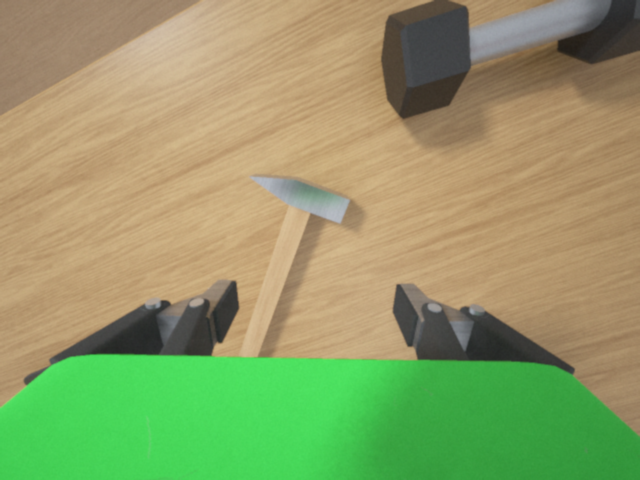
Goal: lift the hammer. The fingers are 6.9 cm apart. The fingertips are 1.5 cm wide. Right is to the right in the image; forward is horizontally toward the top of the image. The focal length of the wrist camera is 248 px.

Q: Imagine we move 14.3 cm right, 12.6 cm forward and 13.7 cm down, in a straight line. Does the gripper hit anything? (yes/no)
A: yes

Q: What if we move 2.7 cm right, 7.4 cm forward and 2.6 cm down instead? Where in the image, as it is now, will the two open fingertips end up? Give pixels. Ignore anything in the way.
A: (299, 115) and (458, 119)

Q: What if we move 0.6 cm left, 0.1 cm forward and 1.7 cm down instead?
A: (236, 274) and (373, 277)

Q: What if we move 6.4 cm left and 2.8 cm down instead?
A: (137, 265) and (263, 268)

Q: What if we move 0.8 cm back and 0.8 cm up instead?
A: (235, 321) and (398, 325)
